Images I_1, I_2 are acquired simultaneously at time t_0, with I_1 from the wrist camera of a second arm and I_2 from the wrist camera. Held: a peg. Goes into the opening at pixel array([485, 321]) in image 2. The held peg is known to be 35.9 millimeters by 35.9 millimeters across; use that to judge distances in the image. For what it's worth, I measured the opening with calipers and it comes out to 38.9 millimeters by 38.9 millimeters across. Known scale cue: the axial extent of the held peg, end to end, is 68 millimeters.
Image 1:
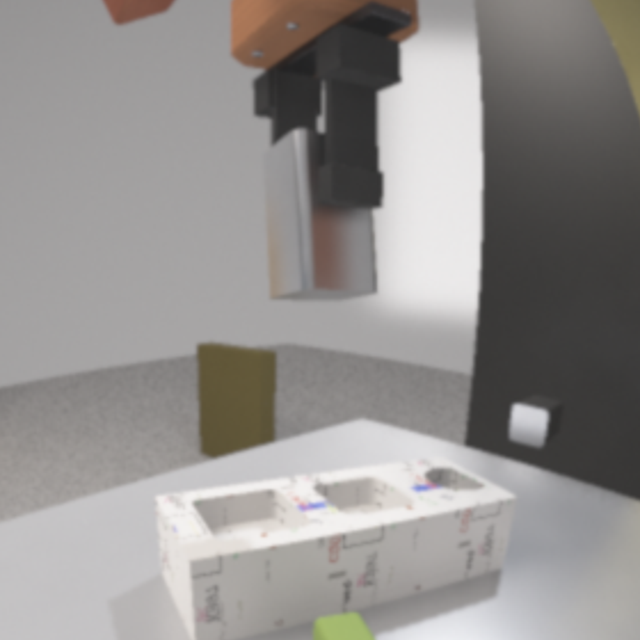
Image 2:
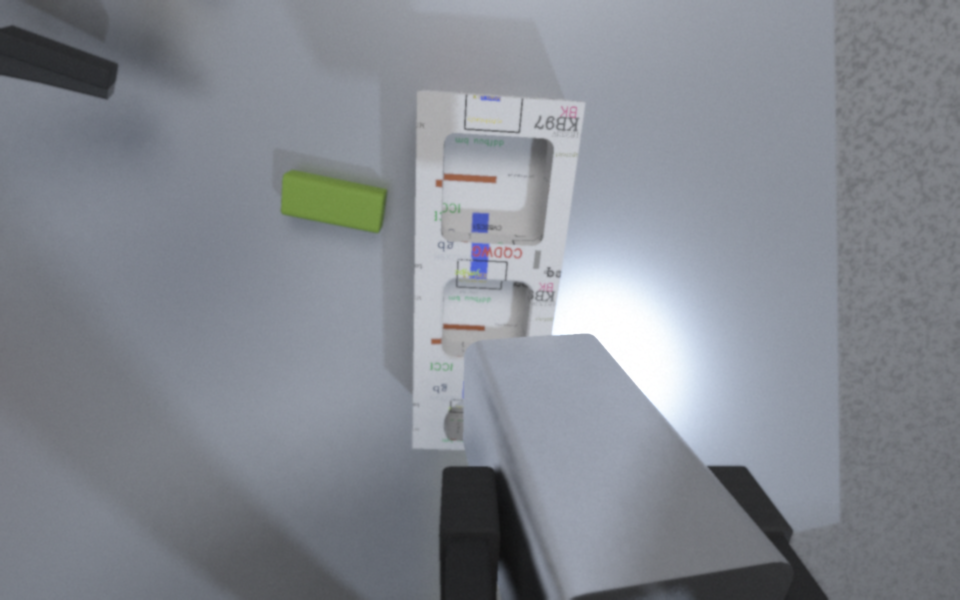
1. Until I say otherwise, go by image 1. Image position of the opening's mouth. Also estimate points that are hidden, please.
(363, 493)

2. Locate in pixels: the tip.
(322, 295)

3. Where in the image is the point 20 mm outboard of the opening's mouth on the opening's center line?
(366, 453)

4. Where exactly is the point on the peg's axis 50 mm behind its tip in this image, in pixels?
(316, 184)

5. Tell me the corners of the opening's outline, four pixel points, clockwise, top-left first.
(309, 484), (375, 474), (420, 503), (348, 516)

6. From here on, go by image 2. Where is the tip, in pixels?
(529, 395)

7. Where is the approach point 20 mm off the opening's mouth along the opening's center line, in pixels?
(487, 342)

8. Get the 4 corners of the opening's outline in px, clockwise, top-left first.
(443, 278), (533, 283), (523, 360), (440, 357)

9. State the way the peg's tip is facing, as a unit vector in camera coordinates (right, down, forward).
[-0.18, -0.43, 0.89]

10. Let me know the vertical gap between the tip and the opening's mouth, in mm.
91.4 mm

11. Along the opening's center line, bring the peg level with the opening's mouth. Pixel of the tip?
(504, 276)

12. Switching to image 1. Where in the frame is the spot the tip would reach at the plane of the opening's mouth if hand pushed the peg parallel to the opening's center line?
(316, 495)

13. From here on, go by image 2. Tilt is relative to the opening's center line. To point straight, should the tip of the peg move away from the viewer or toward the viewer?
away

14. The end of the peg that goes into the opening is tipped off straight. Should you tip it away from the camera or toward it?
away

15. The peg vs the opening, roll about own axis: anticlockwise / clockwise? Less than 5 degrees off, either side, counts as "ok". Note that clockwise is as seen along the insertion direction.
ok

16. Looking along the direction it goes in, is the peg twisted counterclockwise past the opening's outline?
Yes.

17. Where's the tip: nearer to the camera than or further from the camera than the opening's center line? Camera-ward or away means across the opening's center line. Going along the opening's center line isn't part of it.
nearer

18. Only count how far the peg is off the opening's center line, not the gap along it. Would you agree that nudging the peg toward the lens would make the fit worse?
Yes

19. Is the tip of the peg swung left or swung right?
It's swung left.

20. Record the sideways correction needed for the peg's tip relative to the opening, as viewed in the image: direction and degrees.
Right, 9°
